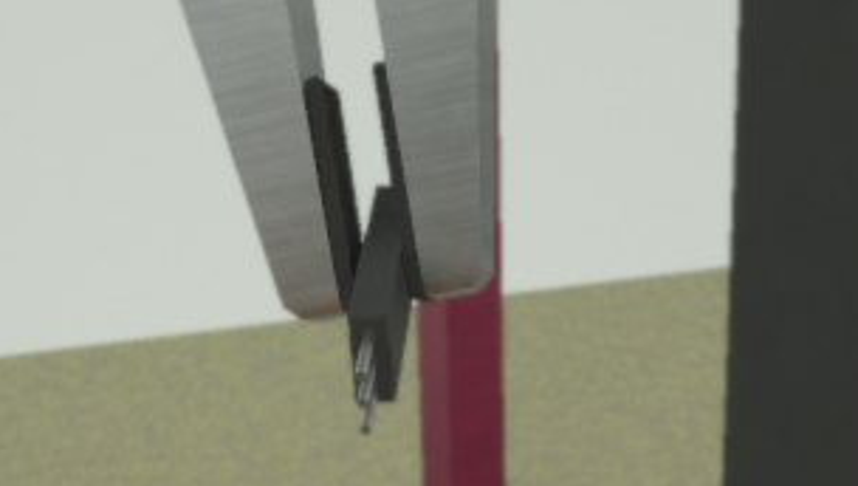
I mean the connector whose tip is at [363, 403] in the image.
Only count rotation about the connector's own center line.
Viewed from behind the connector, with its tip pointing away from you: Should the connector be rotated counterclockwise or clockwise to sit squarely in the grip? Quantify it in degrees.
Clockwise, 11°
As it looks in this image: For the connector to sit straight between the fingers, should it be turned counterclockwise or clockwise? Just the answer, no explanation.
Counterclockwise
